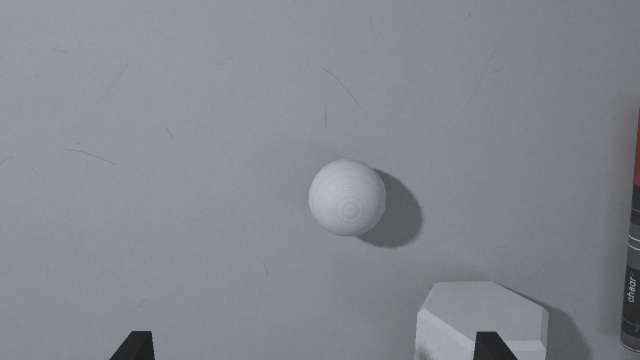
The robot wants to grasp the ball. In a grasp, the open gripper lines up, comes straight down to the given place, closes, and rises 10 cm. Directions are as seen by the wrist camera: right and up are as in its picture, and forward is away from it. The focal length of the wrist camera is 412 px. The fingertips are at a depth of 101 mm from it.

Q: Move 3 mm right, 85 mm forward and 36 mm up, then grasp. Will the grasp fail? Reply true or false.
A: true

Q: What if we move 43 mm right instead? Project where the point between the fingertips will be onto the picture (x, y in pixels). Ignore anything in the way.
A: [491, 354]
